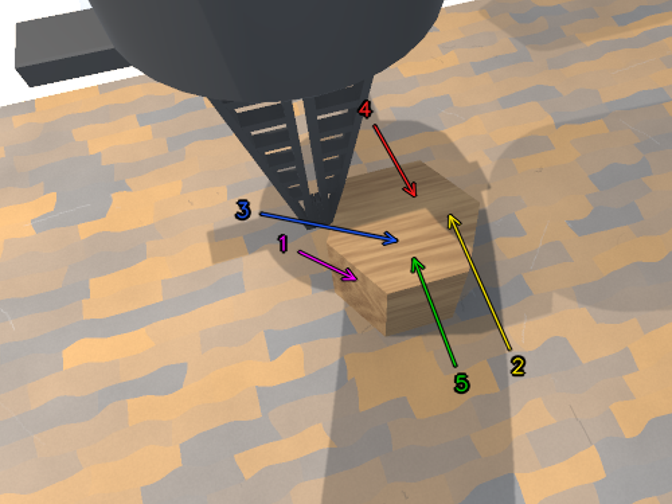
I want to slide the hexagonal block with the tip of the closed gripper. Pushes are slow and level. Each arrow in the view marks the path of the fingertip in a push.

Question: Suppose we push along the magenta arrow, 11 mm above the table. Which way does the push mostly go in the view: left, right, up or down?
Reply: right

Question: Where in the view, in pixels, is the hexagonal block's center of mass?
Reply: (402, 250)

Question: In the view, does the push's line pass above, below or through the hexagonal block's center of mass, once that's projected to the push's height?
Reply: Below it

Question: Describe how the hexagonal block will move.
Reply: It slides, and turns counterclockwise by about 20° (seen from above).
